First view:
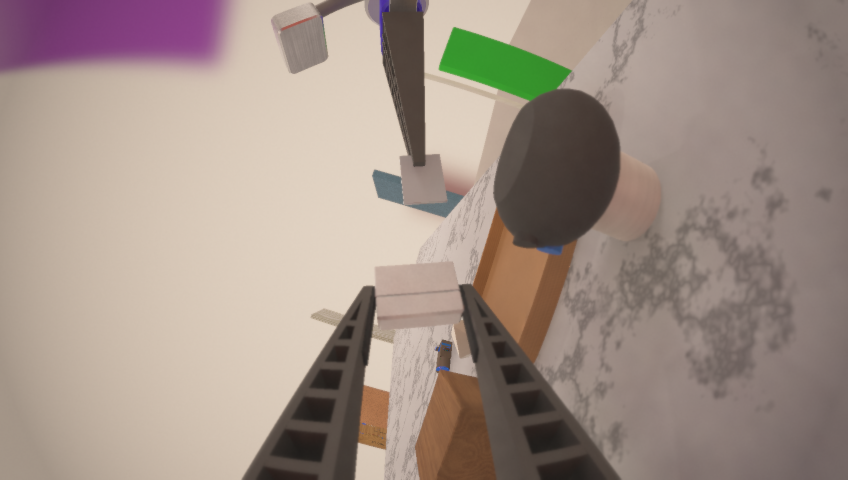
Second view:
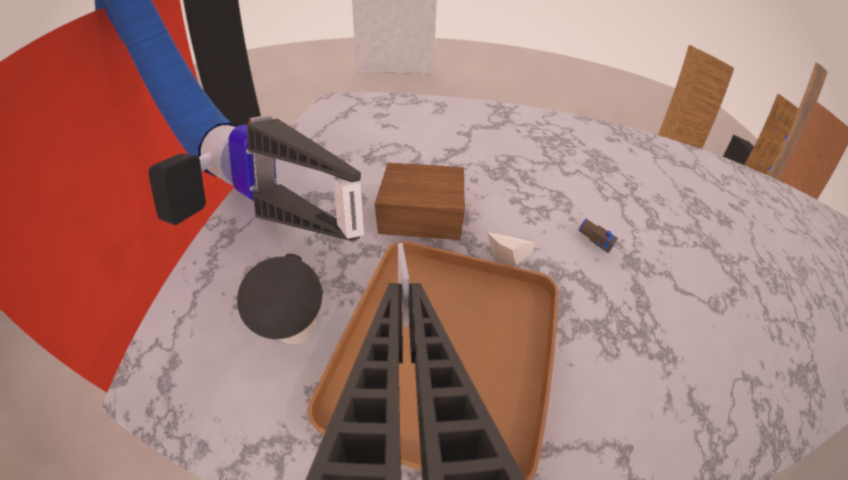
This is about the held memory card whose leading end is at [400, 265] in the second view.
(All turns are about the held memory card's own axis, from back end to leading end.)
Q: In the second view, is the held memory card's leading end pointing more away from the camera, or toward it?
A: Away
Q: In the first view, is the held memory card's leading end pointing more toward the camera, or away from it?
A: Toward
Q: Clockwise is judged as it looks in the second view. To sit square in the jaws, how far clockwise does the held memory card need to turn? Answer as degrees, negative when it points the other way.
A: 0
